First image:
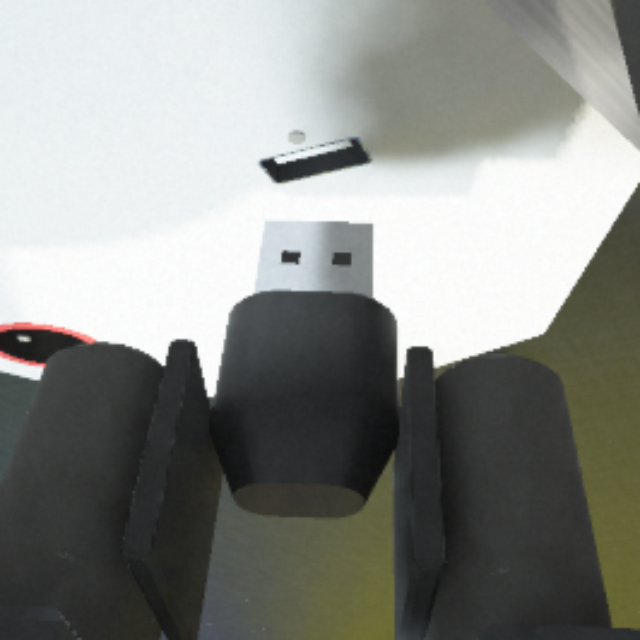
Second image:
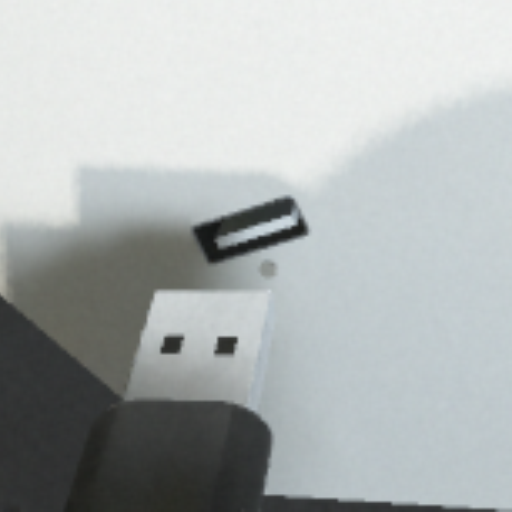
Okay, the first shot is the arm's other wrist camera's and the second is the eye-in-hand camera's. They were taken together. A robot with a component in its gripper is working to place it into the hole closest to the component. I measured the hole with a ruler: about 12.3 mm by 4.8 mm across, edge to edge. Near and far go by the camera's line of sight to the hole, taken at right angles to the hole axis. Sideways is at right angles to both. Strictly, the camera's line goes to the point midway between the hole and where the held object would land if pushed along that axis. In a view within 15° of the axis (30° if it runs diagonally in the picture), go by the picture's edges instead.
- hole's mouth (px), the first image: (315, 161)
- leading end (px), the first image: (319, 234)
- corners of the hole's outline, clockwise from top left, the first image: (259, 161), (356, 137), (371, 161), (277, 183)
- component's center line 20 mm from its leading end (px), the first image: (307, 388)
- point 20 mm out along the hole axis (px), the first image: (311, 317)
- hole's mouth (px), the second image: (250, 230)
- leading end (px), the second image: (216, 302)
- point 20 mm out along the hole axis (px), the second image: (191, 384)
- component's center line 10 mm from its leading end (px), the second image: (190, 405)
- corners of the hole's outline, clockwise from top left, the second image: (192, 228), (291, 197), (308, 232), (209, 263)
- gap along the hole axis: 0.0101 m
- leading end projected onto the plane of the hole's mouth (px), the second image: (243, 232)
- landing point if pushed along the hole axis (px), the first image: (321, 160)
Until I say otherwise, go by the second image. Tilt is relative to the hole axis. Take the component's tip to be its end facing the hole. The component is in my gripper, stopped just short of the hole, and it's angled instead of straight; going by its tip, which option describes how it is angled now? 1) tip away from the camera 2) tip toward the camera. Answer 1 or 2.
2
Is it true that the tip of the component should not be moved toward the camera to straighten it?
Yes
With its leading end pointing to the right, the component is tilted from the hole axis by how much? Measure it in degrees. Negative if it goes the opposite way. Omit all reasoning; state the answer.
-6.7
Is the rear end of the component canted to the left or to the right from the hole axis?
right
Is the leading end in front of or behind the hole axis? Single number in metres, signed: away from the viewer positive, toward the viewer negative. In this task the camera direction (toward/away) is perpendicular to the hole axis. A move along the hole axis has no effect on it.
0.0005
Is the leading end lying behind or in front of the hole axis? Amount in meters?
0.0005 m behind
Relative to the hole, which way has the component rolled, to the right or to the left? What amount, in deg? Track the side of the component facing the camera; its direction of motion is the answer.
21.7° right
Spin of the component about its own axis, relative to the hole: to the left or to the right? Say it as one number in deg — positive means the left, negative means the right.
-21.7
